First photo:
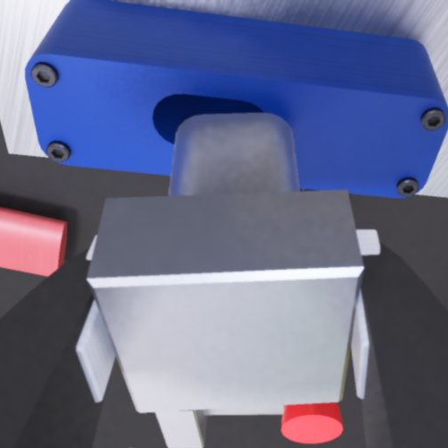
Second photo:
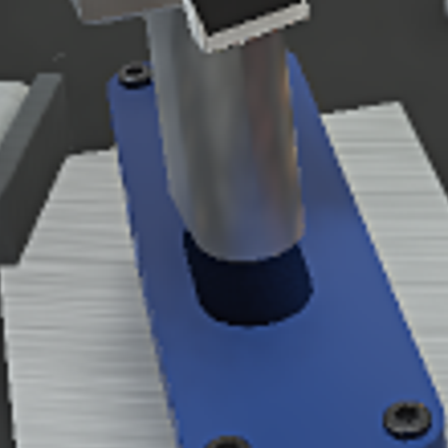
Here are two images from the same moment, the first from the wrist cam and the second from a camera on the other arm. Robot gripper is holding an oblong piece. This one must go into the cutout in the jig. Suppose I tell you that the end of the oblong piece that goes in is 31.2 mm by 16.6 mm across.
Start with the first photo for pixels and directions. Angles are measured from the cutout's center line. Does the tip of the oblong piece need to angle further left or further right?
Further right

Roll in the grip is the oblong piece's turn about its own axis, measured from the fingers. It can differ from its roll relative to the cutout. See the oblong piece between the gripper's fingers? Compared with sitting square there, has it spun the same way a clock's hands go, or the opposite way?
It has spun the same way as a clock's hands, by 2°.

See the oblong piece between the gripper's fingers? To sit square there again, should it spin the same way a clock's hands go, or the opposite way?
It should spin the opposite way to a clock's hands, by 2°.

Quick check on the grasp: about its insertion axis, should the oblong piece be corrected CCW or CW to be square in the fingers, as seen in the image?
CCW

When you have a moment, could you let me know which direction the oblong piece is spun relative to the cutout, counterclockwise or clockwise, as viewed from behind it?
Counterclockwise

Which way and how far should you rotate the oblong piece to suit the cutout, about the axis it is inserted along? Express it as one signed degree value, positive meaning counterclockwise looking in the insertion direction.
-7°

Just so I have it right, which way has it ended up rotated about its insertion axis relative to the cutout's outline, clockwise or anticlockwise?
Anticlockwise

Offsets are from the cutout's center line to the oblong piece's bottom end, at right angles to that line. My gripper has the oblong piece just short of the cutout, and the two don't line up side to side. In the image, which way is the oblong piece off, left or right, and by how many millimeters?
Right, 6.6 mm

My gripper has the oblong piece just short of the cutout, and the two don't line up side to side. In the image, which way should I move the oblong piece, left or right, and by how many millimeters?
Left, 6.6 mm

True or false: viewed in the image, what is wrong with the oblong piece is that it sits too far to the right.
True
